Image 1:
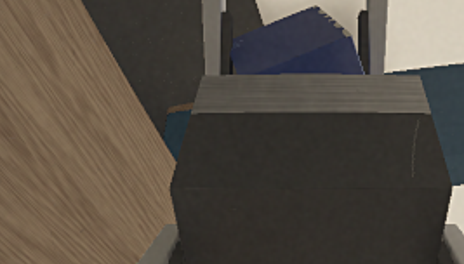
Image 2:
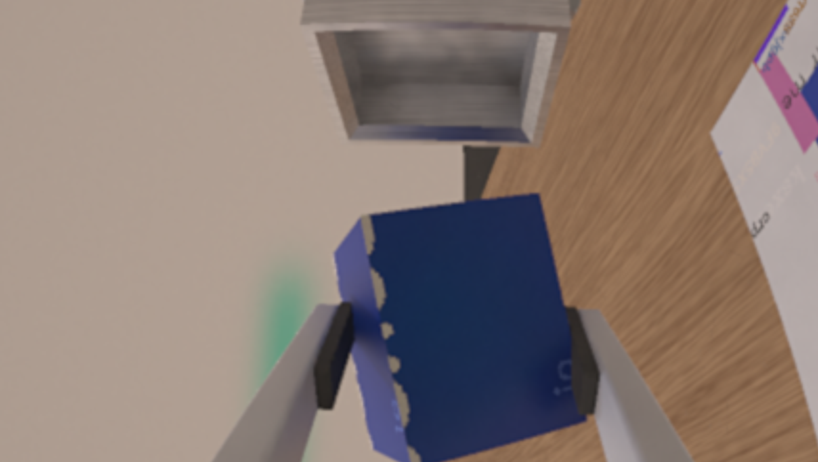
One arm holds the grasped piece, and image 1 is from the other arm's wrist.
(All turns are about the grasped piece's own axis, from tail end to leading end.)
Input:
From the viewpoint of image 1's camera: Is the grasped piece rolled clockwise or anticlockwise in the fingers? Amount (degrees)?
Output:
anticlockwise, 19.3°
